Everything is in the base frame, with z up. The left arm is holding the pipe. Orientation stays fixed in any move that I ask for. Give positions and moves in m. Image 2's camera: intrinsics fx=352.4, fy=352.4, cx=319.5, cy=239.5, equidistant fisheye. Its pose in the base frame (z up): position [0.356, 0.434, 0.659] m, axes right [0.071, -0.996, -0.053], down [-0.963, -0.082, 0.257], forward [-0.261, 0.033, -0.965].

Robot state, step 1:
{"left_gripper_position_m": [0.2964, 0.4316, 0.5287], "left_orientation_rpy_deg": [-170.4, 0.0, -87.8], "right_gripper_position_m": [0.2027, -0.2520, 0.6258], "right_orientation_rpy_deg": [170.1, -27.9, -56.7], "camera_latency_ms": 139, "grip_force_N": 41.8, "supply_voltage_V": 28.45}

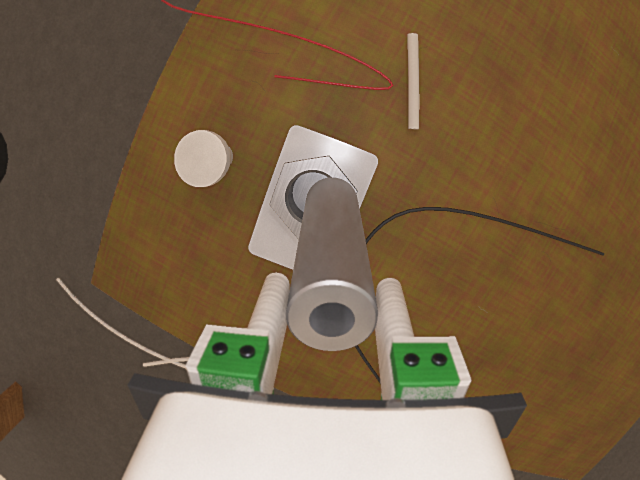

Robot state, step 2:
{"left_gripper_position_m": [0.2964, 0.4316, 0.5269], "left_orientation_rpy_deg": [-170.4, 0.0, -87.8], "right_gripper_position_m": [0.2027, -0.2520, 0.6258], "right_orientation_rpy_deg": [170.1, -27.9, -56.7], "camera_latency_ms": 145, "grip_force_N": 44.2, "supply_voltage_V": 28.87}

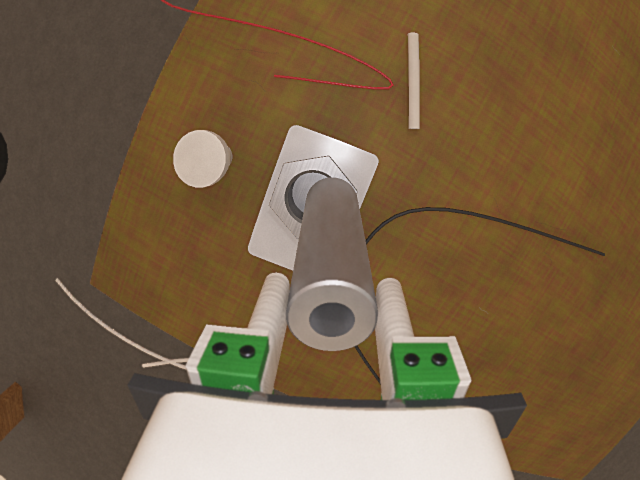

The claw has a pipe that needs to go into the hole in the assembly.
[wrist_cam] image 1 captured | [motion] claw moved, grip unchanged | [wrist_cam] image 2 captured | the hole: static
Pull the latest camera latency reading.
145 ms
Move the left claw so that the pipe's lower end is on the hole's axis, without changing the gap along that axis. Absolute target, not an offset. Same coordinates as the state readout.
[0.2973, 0.4450, 0.5269]
